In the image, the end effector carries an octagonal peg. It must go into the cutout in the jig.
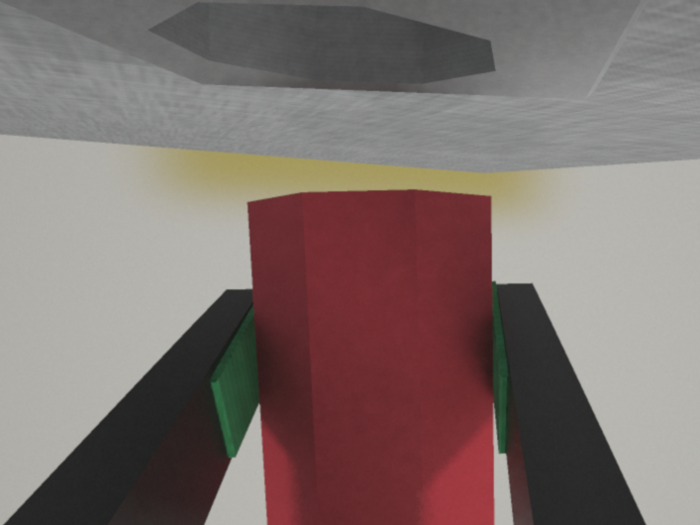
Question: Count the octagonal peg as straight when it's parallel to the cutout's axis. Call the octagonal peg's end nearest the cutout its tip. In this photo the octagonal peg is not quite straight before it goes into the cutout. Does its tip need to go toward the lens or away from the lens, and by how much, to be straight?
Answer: Toward the lens, 5°
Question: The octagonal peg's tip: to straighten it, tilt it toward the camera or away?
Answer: Toward, by 5°.
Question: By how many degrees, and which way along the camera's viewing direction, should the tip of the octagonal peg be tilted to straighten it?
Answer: 5° toward the camera
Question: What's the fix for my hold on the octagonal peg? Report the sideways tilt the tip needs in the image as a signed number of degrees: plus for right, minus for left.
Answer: 4°
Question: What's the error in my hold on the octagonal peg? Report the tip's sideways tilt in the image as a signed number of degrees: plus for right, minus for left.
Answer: -4°
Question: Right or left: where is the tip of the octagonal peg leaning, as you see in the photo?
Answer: left
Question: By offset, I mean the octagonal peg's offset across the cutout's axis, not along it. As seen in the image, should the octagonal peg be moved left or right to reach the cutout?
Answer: Left
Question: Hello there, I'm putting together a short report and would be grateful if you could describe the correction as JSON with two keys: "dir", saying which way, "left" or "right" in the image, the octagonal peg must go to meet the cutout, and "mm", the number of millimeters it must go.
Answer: {"dir": "left", "mm": 4.8}
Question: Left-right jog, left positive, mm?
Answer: 4.8 mm
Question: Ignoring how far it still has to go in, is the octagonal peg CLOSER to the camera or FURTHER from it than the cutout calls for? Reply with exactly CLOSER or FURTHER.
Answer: FURTHER
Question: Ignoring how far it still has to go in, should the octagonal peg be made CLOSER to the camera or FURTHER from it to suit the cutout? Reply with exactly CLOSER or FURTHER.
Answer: CLOSER
